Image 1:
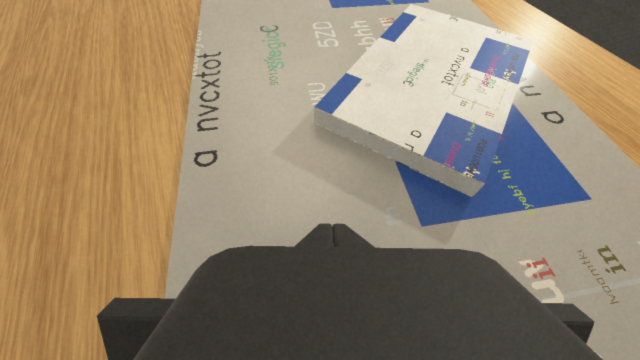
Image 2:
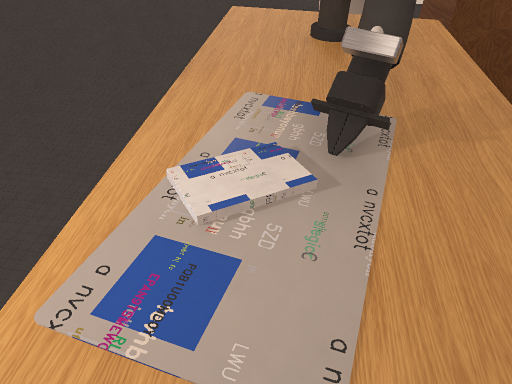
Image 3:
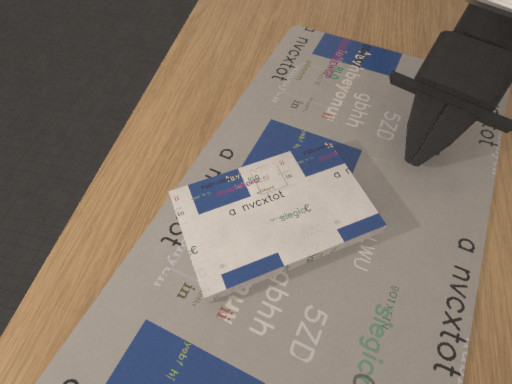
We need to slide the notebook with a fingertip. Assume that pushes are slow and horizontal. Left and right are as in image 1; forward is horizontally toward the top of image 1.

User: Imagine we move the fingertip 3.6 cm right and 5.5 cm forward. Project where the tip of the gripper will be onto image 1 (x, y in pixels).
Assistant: (397, 133)

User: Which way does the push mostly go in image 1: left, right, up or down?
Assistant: up

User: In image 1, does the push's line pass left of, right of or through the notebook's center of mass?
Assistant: Through it

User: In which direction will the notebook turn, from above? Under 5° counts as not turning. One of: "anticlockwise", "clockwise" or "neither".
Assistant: neither

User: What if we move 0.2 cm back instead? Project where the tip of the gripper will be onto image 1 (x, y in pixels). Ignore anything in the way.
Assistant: (331, 233)
